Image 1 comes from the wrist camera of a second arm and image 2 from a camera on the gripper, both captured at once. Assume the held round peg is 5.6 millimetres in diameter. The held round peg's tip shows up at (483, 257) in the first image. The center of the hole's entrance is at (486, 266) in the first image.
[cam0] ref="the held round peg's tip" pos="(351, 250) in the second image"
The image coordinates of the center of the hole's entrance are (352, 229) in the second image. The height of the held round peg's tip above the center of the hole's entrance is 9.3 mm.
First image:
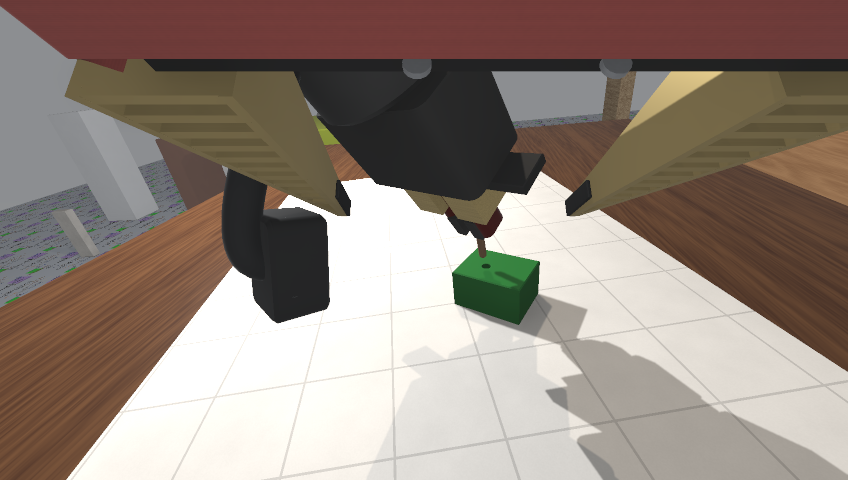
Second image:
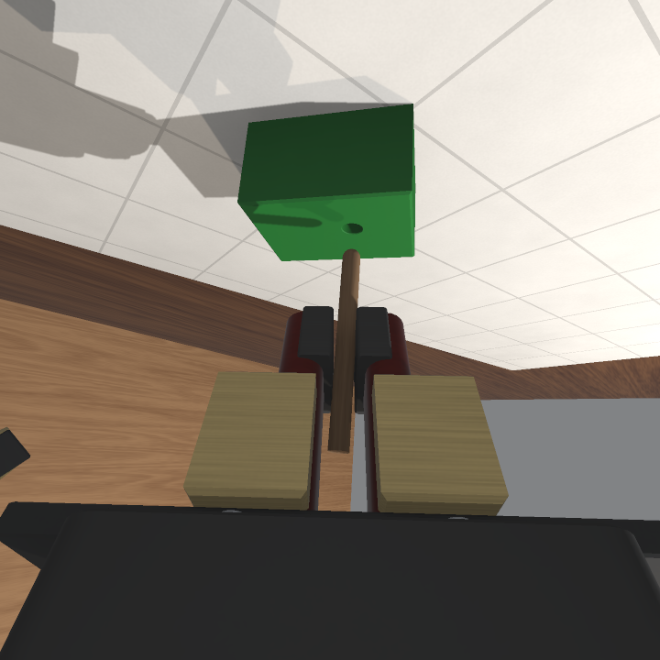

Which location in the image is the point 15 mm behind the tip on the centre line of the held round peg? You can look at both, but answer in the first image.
(480, 240)
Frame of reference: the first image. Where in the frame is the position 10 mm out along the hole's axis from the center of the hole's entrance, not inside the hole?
(486, 254)
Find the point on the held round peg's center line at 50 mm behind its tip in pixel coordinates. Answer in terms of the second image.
(341, 407)
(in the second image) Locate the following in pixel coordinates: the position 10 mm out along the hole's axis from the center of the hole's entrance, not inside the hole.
(350, 257)
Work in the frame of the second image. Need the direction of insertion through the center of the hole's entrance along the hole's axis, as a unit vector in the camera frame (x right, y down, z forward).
[0.07, -0.96, 0.26]
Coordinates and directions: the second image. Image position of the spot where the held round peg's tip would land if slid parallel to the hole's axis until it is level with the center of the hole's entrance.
(353, 224)
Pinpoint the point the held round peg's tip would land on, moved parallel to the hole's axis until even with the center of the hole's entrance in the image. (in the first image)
(483, 267)
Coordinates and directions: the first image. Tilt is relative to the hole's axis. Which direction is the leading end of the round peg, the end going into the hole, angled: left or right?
right
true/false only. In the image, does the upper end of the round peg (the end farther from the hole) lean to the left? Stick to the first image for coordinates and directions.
true
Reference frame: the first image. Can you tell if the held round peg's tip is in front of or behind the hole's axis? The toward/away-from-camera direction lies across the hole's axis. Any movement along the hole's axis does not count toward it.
In front
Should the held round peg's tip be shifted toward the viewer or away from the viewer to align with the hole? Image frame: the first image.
Away
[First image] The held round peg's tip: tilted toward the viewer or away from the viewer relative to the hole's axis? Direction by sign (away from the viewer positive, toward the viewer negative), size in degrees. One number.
+7.6
